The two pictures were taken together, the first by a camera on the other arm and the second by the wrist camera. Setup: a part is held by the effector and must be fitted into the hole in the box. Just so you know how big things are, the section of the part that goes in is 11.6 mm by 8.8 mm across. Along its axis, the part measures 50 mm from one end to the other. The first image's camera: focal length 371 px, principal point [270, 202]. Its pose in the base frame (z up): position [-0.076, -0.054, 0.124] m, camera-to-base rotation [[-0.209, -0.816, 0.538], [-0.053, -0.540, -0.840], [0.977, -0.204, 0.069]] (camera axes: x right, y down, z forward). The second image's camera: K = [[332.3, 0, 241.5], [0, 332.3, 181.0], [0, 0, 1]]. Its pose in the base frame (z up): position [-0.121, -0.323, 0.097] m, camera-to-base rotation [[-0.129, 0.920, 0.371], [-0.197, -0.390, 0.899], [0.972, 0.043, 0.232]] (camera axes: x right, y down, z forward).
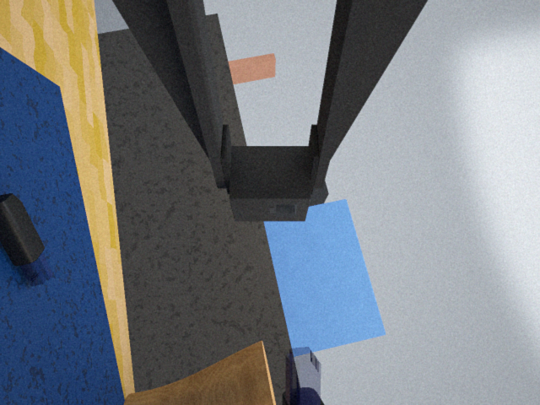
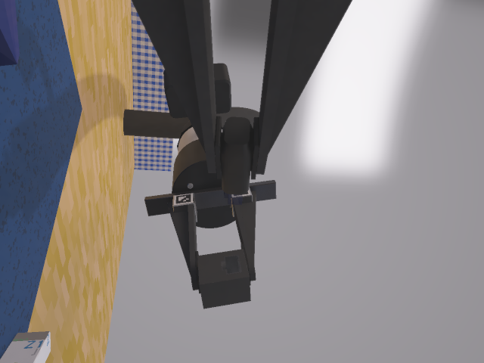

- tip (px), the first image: [304, 355]
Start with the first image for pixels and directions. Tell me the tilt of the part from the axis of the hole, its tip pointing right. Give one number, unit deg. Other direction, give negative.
+1
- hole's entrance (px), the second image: [232, 264]
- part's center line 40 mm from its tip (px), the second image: [236, 146]
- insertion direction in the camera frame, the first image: [0.00, -0.92, 0.40]
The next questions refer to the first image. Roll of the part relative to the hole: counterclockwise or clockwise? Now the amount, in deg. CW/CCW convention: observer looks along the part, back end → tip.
clockwise, 12 deg
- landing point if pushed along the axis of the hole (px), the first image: [299, 211]
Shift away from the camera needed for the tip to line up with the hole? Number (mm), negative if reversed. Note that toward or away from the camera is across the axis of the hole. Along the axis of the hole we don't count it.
-0.7
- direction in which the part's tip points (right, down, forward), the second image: [-0.03, 0.50, 0.87]
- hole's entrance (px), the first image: [286, 211]
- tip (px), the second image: [235, 194]
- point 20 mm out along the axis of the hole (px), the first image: [287, 265]
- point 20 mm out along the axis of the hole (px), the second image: [230, 238]
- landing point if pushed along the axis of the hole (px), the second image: [241, 263]
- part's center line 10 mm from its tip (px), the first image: [304, 386]
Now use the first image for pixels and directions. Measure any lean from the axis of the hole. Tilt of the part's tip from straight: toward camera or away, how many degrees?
Toward, 27°
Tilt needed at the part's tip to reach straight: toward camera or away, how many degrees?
Away, 27°
